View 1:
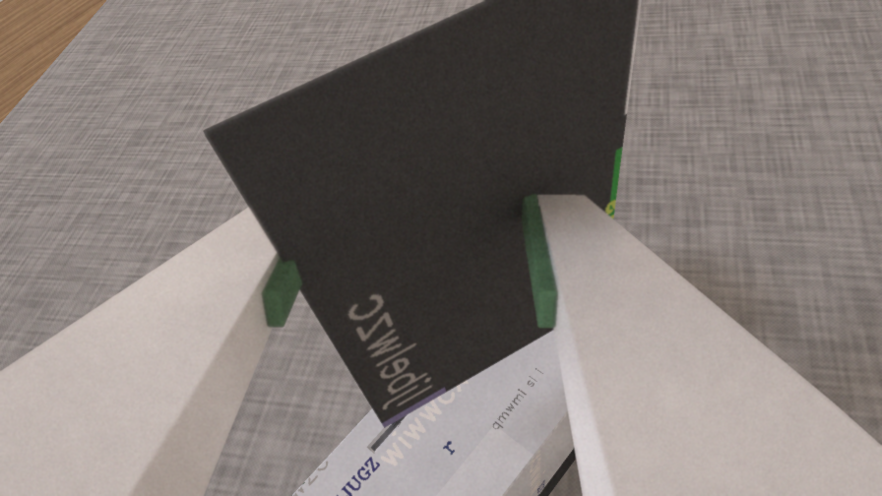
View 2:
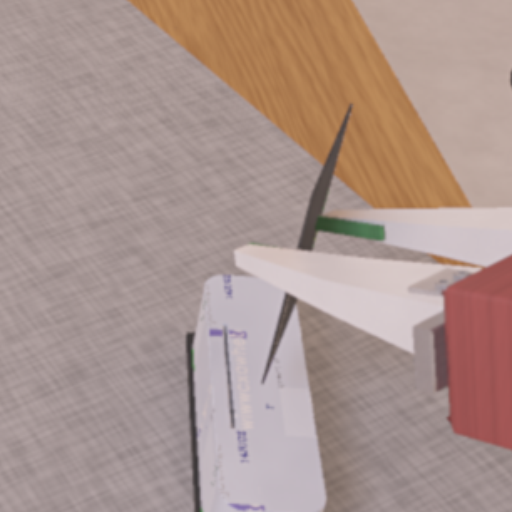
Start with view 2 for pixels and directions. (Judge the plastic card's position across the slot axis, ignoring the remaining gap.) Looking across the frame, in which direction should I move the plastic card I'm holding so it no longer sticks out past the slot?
To the left.
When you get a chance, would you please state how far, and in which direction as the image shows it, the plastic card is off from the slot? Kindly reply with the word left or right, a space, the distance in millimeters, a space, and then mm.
right 15.7 mm
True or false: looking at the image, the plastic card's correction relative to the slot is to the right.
False
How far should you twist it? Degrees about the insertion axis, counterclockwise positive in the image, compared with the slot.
+20.4
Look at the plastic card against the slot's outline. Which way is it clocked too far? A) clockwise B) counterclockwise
A
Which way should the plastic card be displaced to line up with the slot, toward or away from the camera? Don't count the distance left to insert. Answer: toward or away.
toward
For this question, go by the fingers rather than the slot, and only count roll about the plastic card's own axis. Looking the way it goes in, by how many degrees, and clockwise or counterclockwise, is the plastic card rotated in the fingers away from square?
It's rotated 30.0° counterclockwise away from square.
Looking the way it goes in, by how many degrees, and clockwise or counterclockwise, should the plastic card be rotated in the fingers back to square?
It should be rotated 30.0° clockwise back to square.
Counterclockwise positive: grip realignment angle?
-30.0°
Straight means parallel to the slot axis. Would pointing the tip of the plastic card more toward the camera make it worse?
No
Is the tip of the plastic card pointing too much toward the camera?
No
